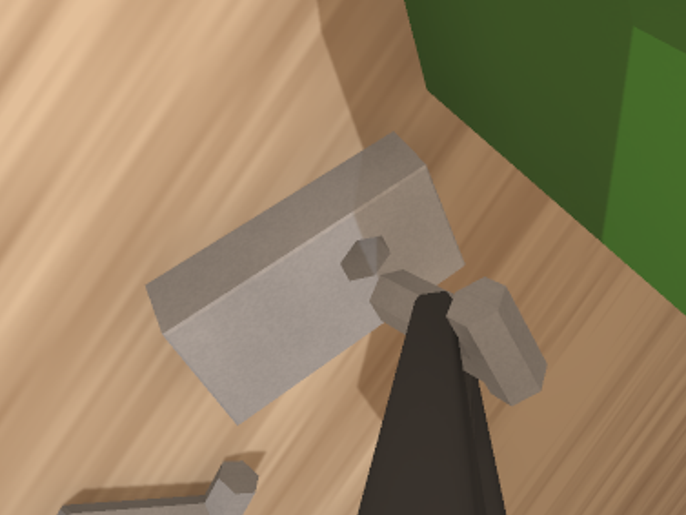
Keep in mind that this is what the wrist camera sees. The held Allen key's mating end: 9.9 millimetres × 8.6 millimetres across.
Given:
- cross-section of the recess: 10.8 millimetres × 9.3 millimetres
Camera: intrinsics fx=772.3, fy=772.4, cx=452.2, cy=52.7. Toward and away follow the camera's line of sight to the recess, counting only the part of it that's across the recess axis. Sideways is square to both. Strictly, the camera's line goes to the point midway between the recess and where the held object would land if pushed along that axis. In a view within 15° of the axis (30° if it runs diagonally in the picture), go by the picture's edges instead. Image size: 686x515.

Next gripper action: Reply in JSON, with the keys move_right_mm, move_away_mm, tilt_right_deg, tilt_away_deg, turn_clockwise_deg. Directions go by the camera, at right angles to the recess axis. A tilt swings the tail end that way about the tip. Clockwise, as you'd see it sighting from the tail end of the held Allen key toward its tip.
{"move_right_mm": 0.2, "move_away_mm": -4.2, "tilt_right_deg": -15, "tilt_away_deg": 15, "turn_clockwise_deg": 0}
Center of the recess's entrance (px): [365, 258]
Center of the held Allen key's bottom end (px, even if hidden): [390, 293]
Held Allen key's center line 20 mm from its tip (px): [454, 328]
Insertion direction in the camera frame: [-0.52, -0.39, 0.76]
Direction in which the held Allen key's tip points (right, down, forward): [-0.60, -0.04, 0.80]
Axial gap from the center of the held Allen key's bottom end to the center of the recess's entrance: 7.0 mm
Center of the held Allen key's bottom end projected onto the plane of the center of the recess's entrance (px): [373, 270]
